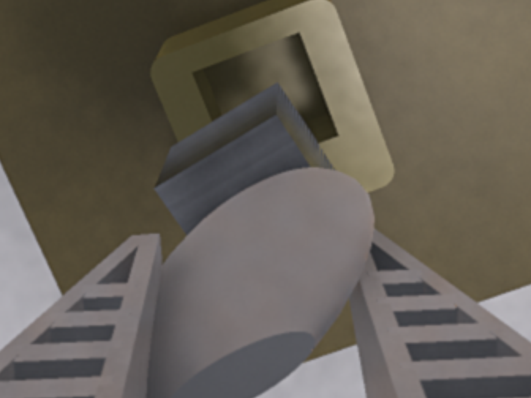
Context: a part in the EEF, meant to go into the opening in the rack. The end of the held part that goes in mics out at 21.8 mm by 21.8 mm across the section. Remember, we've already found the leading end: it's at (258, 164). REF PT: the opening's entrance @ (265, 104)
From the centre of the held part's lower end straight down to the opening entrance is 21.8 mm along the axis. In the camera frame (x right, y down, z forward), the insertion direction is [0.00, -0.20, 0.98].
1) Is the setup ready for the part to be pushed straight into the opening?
Not yet. Swing the part's tail end 2 degrees right, pivoting on its leading end. Roll it 12 degrees clockwise, as seen from its tail end. Move the part 1.8 mm right and 4.7 mm to the near side. Then push it straight in.
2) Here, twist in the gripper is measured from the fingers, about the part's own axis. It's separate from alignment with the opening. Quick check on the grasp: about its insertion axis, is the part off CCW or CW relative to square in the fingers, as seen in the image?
CCW
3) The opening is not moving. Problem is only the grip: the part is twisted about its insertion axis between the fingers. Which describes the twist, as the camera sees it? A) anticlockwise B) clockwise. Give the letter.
A
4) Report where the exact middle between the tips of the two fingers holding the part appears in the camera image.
(251, 243)
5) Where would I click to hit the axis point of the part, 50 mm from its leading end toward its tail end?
(244, 313)
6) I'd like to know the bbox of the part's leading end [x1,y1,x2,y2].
[176, 84, 340, 240]
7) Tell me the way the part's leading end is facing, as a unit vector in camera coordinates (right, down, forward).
[0.04, -0.21, 0.98]
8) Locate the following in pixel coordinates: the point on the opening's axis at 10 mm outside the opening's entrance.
(266, 118)
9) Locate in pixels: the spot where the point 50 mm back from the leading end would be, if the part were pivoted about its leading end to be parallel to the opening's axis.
(261, 308)
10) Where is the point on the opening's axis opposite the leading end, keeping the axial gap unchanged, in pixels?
(267, 138)
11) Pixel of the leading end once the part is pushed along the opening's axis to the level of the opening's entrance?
(257, 127)
